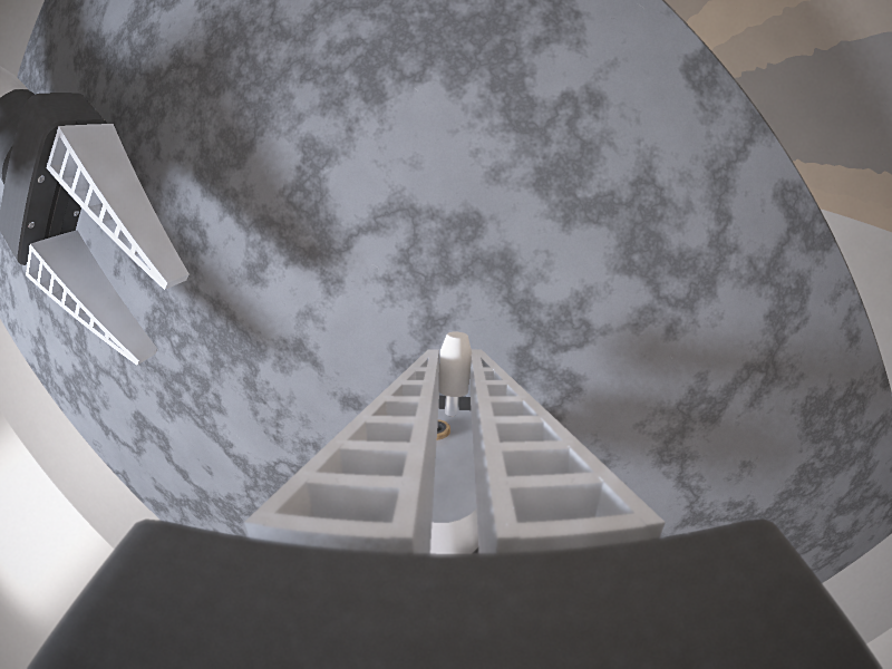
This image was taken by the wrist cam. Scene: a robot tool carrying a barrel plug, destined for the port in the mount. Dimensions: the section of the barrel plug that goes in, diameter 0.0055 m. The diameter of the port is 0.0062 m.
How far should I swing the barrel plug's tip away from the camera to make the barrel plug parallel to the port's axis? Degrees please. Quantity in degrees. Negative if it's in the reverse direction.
4.8

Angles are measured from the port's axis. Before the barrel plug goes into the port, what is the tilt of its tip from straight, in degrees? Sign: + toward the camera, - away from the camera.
+4.8°

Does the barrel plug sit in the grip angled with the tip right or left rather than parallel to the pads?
Left

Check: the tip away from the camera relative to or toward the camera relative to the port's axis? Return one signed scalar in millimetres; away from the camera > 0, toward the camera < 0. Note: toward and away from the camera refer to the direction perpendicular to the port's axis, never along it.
2.8

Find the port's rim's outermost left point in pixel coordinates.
[427, 428]

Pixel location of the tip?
[451, 414]

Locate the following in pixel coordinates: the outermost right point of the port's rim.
[443, 426]

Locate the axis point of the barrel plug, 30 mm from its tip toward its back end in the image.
[456, 345]

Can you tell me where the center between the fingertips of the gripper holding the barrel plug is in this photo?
[454, 369]

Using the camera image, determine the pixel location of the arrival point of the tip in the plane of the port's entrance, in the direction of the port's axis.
[451, 422]

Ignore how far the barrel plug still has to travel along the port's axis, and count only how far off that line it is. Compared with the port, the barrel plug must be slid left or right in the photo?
Left

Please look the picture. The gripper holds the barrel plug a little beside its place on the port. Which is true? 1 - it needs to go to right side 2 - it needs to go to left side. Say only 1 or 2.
2

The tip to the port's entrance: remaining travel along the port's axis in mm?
3.8 mm

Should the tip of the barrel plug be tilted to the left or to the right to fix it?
The tip should be tilted to the right.

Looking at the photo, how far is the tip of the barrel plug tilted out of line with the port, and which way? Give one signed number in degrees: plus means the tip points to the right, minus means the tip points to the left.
-7.7°

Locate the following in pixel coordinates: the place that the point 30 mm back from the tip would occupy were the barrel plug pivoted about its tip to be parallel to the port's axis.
[446, 347]

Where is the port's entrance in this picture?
[435, 427]

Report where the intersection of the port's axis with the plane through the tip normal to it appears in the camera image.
[434, 419]

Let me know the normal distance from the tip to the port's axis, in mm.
7.4 mm
